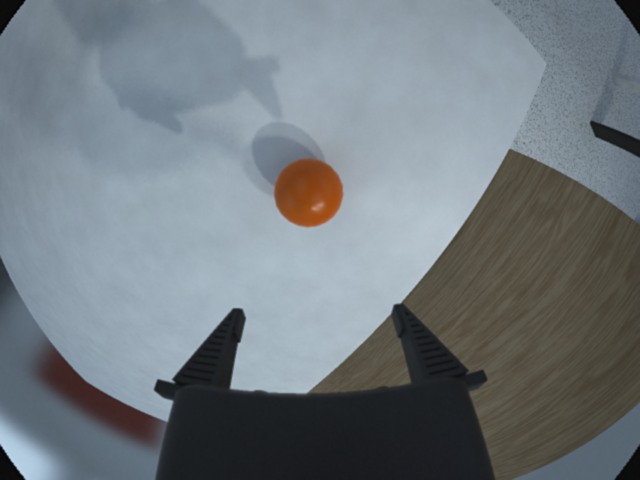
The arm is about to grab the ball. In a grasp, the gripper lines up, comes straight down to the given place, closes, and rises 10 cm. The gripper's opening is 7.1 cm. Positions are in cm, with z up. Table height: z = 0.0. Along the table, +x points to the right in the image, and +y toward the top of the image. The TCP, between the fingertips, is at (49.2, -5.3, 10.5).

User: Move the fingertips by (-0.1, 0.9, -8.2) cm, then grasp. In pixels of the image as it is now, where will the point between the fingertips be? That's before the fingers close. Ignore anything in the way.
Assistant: (314, 215)

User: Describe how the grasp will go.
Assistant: A finger catches its edge, and pushes it aside.

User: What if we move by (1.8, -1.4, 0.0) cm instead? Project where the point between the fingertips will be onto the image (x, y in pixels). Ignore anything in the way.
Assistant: (352, 329)

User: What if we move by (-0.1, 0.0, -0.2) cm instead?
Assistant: (316, 310)
